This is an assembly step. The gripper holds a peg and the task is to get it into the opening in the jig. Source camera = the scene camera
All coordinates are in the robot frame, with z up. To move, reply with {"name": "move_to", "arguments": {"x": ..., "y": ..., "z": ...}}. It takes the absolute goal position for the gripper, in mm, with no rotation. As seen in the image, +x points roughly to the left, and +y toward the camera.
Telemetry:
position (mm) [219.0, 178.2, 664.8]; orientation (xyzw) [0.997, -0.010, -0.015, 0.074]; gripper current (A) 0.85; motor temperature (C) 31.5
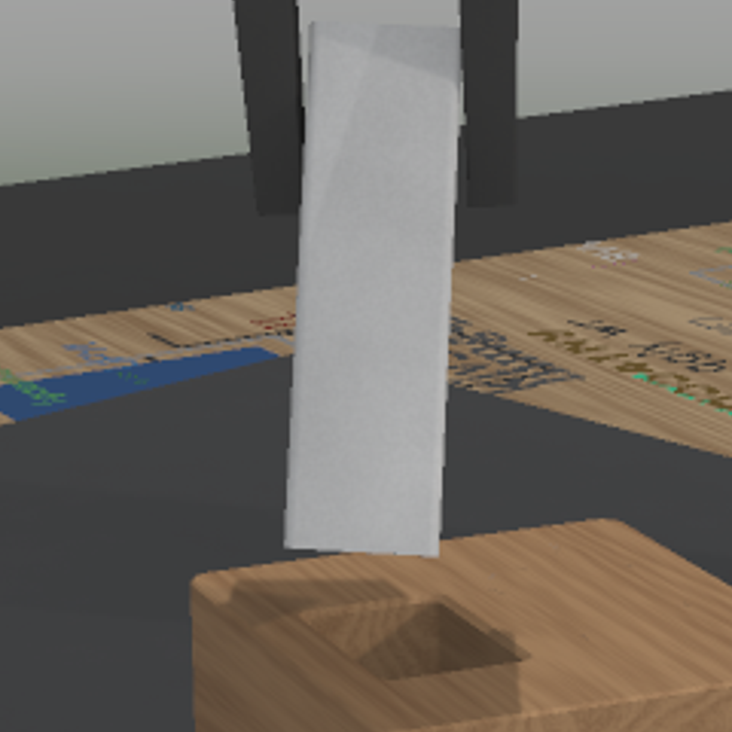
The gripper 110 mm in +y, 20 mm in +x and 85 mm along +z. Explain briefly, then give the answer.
Now at [219.0, 178.2, 664.8]
Move by [20.0, 110.0, 85.0]
x: 219.0 + 20.0 = 239.0
y: 178.2 + 110.0 = 288.2
z: 664.8 + 85.0 = 749.8
So: {"name": "move_to", "arguments": {"x": 239.0, "y": 288.2, "z": 749.8}}
